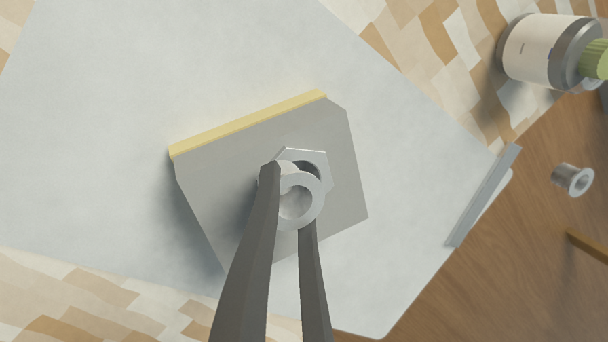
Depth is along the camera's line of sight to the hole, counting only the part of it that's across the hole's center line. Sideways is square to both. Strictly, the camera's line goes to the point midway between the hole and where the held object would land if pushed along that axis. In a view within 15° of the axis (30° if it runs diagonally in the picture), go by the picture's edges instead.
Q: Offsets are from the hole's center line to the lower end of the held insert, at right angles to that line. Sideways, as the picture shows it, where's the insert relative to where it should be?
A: Too far left
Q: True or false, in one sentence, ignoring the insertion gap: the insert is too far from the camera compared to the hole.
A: False, it is not too far from the camera.
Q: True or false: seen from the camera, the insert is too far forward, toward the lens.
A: True
